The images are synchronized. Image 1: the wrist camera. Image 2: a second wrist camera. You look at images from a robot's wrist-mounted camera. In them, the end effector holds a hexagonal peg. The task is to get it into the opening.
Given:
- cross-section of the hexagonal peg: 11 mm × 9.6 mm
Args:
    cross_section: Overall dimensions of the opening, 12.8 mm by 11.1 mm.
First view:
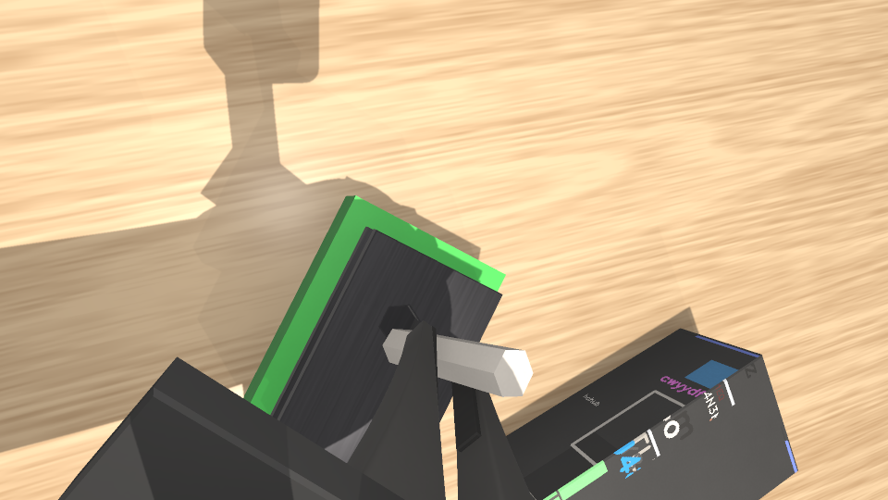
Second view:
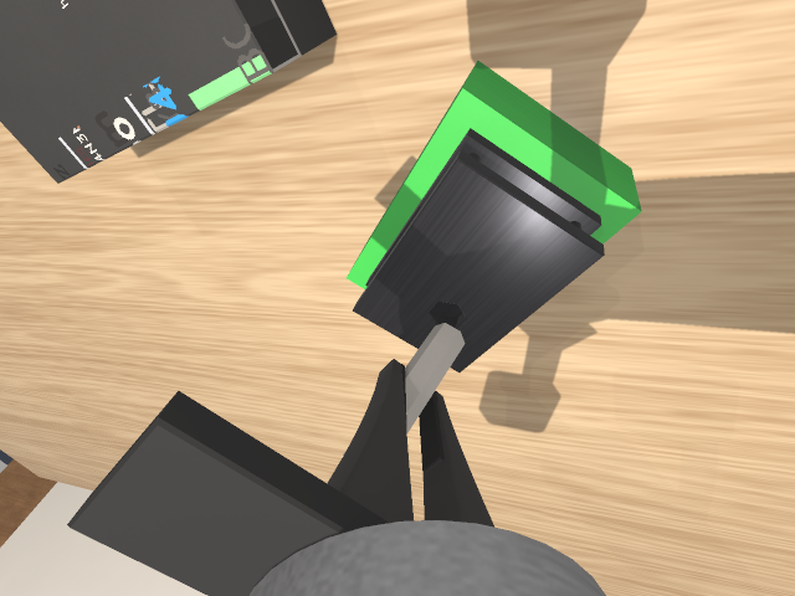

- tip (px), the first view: (399, 345)
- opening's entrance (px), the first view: (400, 323)
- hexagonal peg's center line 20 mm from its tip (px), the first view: (437, 354)
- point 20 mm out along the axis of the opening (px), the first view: (416, 341)
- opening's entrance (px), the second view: (447, 315)
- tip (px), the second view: (449, 334)
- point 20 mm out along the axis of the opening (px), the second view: (434, 359)
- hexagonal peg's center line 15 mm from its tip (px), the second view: (425, 370)
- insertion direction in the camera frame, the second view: [0.27, -0.65, 0.71]
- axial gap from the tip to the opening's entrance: 12 mm
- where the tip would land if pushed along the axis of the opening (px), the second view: (456, 310)
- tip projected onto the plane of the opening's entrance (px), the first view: (390, 335)
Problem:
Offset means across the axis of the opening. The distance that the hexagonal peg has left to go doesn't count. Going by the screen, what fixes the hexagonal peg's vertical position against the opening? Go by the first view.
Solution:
Bring it higher
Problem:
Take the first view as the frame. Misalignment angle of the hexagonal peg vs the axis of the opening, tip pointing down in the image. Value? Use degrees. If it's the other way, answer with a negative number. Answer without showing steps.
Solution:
+7.3
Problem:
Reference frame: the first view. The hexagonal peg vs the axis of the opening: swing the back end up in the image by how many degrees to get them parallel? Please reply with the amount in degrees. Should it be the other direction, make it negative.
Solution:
-7.3
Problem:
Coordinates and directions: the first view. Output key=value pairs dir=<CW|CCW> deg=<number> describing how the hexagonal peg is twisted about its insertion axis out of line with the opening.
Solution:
dir=CW deg=11.7
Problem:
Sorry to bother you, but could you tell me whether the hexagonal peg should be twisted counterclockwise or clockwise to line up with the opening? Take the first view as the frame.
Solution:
Counterclockwise
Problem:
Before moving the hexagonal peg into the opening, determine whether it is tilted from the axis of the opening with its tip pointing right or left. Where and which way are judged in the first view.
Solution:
left
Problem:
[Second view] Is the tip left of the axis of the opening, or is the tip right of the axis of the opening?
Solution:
right
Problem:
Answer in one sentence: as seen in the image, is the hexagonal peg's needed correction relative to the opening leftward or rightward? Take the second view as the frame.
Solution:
Its needed correction is leftward.
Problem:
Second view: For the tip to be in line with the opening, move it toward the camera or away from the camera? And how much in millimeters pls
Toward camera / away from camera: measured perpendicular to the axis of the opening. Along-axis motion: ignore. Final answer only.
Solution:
4 mm away
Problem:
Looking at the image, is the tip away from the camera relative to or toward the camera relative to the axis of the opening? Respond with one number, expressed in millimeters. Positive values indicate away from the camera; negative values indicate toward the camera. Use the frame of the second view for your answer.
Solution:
-4
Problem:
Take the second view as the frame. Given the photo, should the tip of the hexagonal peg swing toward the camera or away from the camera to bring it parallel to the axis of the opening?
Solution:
away
